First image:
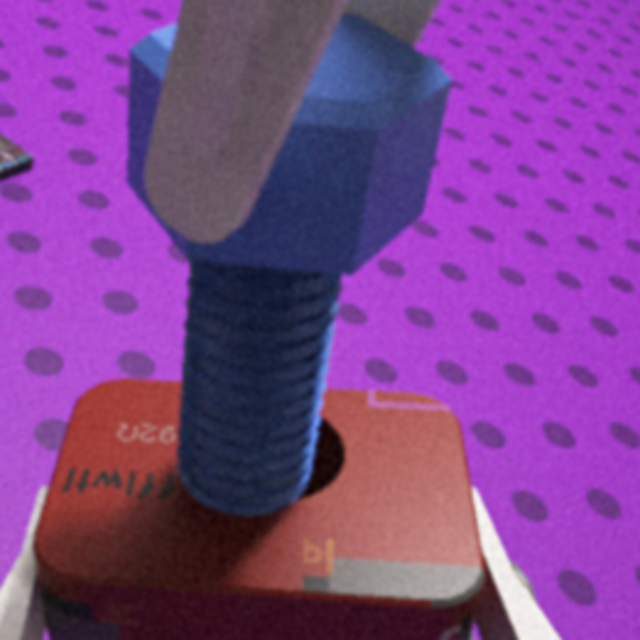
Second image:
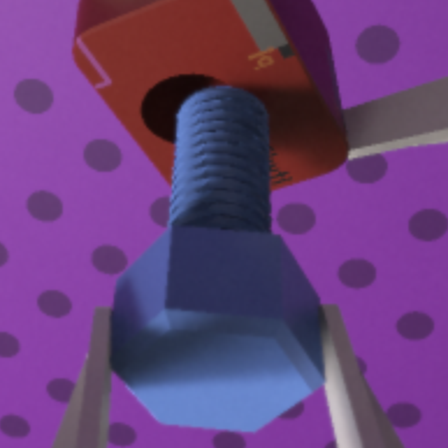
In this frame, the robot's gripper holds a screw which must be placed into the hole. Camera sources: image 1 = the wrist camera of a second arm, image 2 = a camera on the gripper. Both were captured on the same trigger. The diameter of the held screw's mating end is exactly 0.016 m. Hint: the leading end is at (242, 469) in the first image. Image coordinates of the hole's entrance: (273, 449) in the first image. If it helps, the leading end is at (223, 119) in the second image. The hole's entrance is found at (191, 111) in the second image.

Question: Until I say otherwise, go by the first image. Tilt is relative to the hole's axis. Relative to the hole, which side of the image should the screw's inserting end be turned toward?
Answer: Right
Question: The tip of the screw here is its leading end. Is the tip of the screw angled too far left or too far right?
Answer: Too far left
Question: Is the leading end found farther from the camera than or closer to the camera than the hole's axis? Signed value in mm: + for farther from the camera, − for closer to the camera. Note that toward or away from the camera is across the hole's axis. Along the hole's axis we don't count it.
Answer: -4
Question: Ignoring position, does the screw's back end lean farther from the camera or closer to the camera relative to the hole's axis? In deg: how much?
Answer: Farther, 1.3°
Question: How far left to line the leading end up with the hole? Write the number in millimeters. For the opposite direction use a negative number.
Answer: -4
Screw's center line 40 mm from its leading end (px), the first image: (278, 161)
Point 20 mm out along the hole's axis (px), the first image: (278, 316)
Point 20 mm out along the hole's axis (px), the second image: (192, 201)
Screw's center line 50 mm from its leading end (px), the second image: (214, 375)
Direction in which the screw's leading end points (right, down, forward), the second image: [0.07, -0.64, 0.77]
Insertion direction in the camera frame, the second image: [0.02, -0.68, 0.73]
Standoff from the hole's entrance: 1 mm
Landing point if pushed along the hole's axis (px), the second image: (223, 115)
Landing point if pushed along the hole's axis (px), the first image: (242, 473)
